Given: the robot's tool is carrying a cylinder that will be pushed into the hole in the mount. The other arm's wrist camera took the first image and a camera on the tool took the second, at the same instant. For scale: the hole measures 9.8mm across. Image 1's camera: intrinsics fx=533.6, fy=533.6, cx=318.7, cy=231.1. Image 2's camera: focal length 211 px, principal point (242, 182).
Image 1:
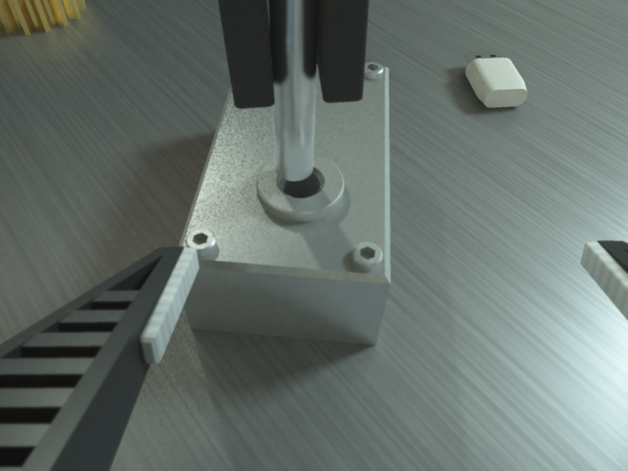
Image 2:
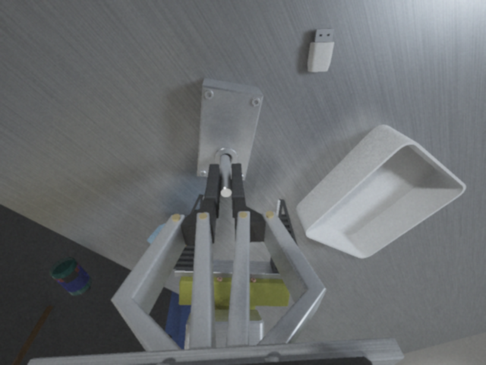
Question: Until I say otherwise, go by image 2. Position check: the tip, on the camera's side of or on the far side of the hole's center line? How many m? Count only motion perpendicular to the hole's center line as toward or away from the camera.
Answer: 0.0014 m to the camera's side
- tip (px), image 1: (294, 170)
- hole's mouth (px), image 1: (300, 180)
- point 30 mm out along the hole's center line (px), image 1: (301, 74)
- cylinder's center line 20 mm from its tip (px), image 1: (294, 101)
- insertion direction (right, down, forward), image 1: [-0.03, 0.65, 0.76]
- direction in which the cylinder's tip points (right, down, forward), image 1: [-0.03, 0.65, 0.76]
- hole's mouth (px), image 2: (226, 158)
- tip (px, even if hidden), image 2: (224, 158)
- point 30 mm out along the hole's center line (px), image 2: (227, 177)
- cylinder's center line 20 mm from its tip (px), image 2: (225, 170)
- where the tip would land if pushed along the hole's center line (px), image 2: (224, 157)
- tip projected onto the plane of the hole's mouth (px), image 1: (294, 177)

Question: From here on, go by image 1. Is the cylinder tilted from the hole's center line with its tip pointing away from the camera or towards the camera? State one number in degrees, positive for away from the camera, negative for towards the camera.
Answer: 0
